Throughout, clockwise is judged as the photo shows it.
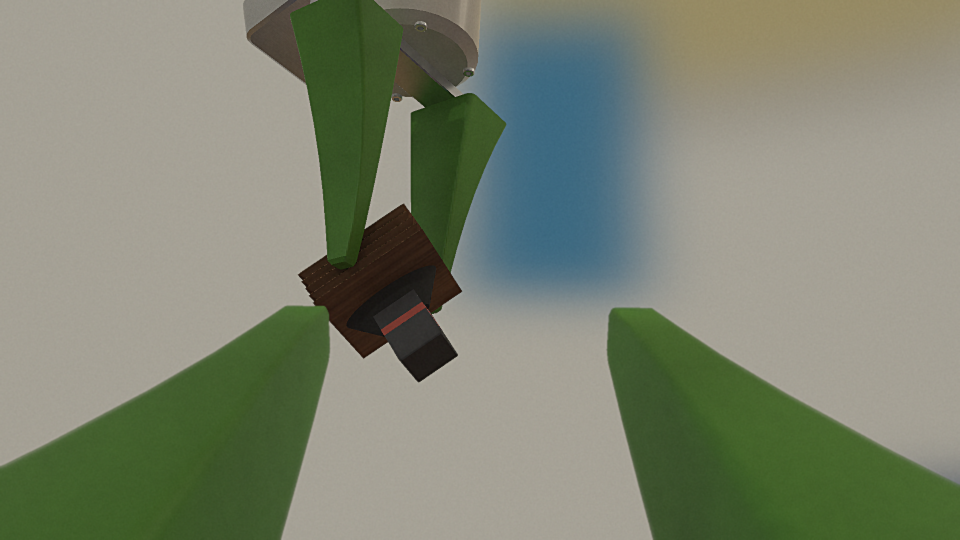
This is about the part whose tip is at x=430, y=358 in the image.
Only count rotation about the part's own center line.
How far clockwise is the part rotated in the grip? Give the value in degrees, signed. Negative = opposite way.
16
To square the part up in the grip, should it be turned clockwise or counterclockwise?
counterclockwise
